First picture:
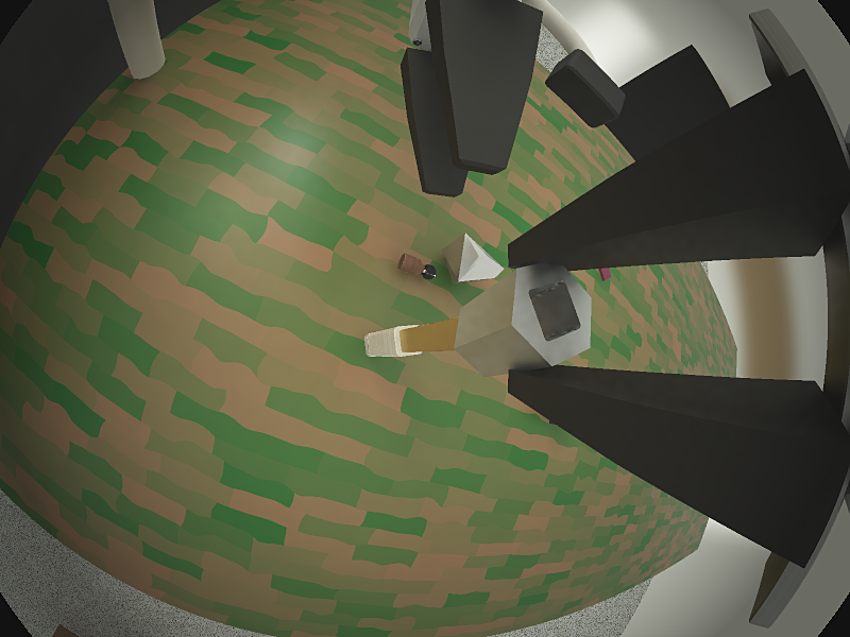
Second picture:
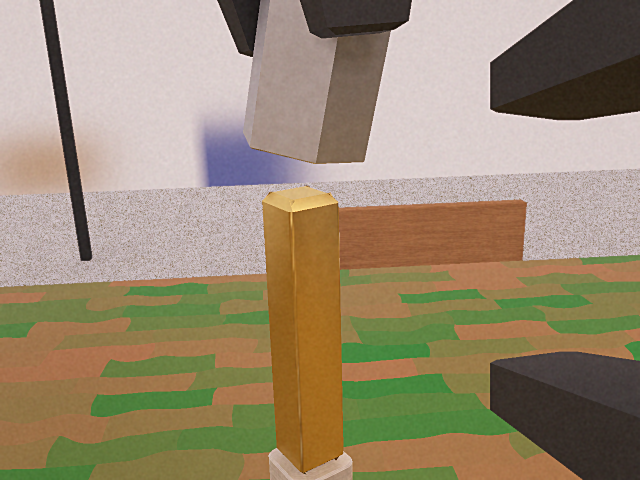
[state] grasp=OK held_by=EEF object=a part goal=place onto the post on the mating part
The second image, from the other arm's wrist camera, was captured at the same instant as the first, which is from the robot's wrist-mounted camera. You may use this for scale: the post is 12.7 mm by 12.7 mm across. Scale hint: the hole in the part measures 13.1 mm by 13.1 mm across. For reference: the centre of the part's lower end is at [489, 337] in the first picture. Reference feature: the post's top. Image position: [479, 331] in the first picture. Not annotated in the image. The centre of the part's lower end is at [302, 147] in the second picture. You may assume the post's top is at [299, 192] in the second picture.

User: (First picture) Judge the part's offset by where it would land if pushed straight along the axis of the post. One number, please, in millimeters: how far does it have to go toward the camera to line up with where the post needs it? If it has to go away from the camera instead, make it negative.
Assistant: -2.6 mm

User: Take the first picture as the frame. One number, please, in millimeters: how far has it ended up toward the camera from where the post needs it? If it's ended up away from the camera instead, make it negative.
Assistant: +2.6 mm

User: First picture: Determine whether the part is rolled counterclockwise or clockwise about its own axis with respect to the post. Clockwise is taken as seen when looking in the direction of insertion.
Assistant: counterclockwise

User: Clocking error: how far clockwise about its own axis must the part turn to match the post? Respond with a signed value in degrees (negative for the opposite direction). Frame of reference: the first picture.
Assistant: +9

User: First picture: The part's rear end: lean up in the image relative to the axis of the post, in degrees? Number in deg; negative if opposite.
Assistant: +8

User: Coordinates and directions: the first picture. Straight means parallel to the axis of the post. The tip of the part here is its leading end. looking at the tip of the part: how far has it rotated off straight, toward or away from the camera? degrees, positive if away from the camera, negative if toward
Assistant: +9°
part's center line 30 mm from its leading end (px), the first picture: [540, 316]
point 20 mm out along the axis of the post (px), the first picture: [514, 326]
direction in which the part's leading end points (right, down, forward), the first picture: [-0.27, 0.23, 0.93]
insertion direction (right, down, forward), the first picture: [-0.43, 0.11, 0.90]
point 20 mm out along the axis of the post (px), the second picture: [295, 99]
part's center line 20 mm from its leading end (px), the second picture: [317, 53]
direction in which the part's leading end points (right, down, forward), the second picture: [-0.17, 0.93, 0.33]
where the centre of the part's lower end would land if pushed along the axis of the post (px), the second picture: [303, 188]
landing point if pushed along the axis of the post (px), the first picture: [474, 338]

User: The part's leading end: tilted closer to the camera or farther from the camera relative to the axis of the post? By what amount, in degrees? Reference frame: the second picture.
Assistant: farther, 2 degrees
